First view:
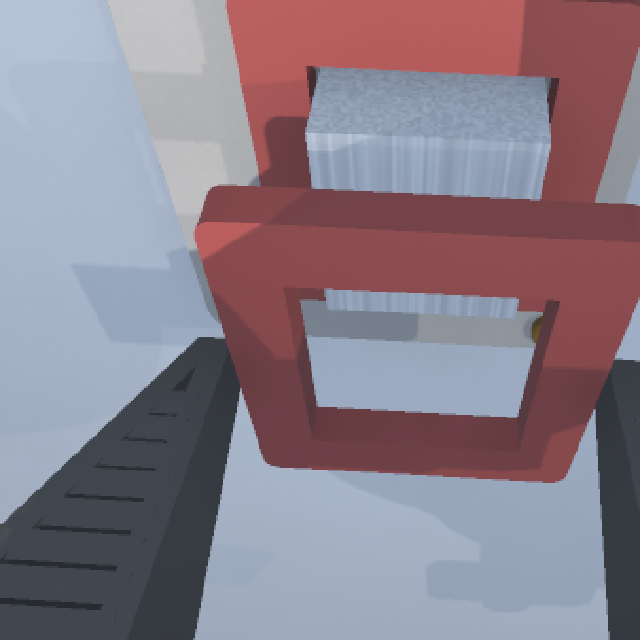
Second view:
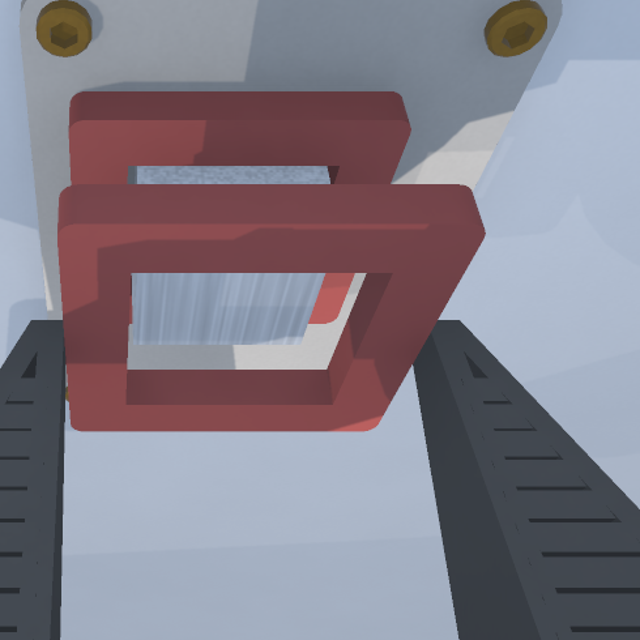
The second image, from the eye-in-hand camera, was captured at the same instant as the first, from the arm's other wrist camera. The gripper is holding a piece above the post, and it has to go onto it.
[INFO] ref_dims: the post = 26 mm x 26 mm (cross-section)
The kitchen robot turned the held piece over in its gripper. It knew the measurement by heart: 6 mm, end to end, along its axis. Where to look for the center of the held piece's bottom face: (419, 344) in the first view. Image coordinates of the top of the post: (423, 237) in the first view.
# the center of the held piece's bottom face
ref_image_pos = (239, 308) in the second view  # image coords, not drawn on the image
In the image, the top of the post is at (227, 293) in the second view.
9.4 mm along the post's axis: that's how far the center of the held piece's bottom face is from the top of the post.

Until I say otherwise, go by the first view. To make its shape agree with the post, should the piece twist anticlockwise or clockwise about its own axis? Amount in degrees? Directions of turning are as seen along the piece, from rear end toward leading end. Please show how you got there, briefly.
Across its leading end, its midline runs from (244, 335) to (596, 354)
Matched to the post, that would run from (244, 335) to (596, 354)
So it's rolled about 0°
=> 0°
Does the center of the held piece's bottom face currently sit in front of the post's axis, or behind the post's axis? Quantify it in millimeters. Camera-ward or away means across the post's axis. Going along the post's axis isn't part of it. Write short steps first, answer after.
The first view: leading end at (419, 344), post at (423, 237)
The second view: leading end at (239, 308), post at (227, 293)
Let g be the gap along the axis, d the offset away from the first view's camera, and s the offset to the right in the first view
s ≈ 0.4 mm
In the first view it looks 12.8 mm out along the axis: 0.64 g + 0.77 d = 12.8
In the second view it looks 2.1 mm out along the axis: 0.79 g - 0.6 d - 0.12 s = 2.1
Solving: g = 9.4 mm, d = 8.8 mm
=> 8.8 mm behind
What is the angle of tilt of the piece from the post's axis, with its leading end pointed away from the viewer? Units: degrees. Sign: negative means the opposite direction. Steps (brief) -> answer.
Leading end at (419, 344)
10 mm back along its center line: (415, 408)
If it were straight, that would be at (415, 408)
The difference has a component of 0.0 px toward the viewer
At about 5.08 px/mm, that's 0.0 / 5.08 = 0.0 mm
Its rear end leans asin(0.0 / 10) = 0° that way
=> 0
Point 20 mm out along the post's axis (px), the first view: (415, 364)
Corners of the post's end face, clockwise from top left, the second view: (138, 231), (340, 231), (300, 344), (133, 344)
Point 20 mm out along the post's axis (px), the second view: (239, 415)
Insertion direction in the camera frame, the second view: [0.00, -0.84, 0.54]
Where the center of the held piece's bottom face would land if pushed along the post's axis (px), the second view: (233, 252)
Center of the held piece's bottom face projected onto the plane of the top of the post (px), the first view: (423, 291)
